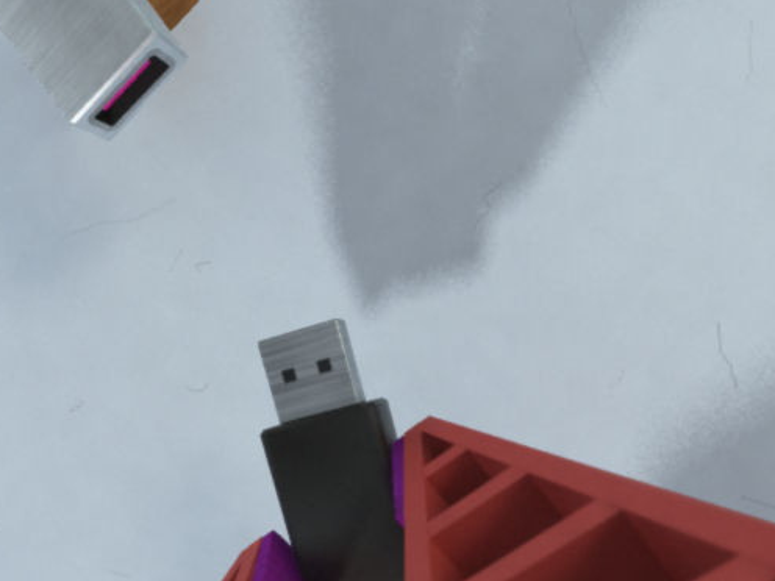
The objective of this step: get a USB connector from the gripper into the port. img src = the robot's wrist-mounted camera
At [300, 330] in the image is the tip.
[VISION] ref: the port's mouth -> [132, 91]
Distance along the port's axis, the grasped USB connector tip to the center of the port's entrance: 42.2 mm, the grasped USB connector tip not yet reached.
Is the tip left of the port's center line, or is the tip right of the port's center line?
left
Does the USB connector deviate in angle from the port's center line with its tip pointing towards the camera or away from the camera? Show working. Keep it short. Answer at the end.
If it were straight, the USB connector would be seen about 80° from end-on
It's seen about 85° from end-on
Its tail end leans 85 - 80 = 5° away from the camera, so its tip points towards the camera
=> towards
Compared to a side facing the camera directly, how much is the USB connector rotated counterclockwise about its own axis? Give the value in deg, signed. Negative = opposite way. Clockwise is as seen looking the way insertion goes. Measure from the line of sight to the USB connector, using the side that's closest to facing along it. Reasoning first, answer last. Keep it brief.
Across its tip, its midline runs from [262, 341] to [340, 318]
Square to the camera, that would run from [259, 341] to [342, 319]
So it's rolled about 17° counterclockwise
=> 17
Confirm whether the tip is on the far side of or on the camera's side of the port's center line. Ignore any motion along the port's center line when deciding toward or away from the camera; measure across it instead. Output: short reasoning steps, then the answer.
Tip at [300, 330], port at [132, 91]
Gap along the axis ≈ 42.2 mm
Pushed straight in, it lands at [116, 81]
Its miss has a component of 17.7 px towards the camera
Scale that way ≈ 4.27 px/mm
Offset = 17.7 / 4.27 = 4.1 mm
=> camera's side
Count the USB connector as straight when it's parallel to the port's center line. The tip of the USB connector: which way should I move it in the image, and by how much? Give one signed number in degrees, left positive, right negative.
22°
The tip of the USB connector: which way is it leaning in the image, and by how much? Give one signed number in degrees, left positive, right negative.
-22°
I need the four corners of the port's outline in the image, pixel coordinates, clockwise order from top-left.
[153, 53], [170, 66], [112, 126], [93, 117]
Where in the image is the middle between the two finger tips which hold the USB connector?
[357, 515]
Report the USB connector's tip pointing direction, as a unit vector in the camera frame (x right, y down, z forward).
[-0.26, -0.96, -0.12]
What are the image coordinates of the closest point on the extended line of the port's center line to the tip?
[308, 330]
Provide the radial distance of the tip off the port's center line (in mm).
4.2 mm
